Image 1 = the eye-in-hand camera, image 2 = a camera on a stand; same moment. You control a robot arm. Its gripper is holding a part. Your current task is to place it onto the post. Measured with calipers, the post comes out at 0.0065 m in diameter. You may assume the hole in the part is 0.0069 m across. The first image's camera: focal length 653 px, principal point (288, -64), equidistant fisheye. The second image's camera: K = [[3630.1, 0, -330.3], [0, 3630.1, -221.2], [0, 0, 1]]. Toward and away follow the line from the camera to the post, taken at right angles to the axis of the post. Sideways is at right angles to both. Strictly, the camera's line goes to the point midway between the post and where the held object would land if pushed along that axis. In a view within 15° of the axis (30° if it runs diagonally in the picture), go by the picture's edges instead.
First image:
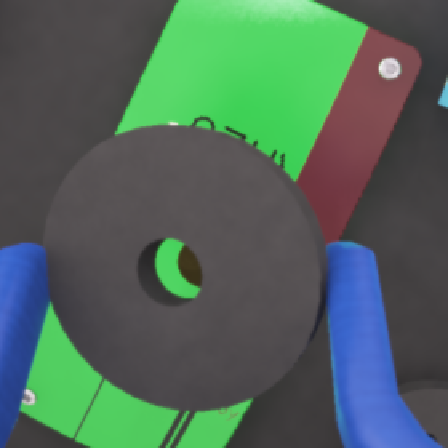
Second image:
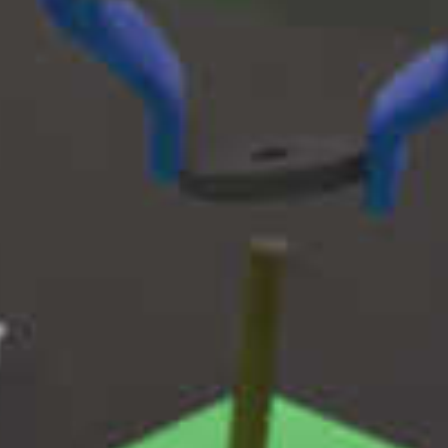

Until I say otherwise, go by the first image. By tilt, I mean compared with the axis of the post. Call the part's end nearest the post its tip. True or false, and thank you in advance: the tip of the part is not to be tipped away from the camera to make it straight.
True

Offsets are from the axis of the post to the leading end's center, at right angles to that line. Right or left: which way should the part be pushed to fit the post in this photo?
It should be pushed to the right.

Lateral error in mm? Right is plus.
-1.7 mm

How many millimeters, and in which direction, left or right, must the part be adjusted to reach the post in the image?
1.7 mm, right

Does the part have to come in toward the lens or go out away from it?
out

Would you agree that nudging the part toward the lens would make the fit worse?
Yes

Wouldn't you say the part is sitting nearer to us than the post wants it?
Yes

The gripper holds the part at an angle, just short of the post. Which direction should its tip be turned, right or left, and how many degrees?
Left, 16 degrees

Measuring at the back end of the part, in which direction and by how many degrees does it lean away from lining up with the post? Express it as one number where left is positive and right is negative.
+16°

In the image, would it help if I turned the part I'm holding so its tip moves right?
No
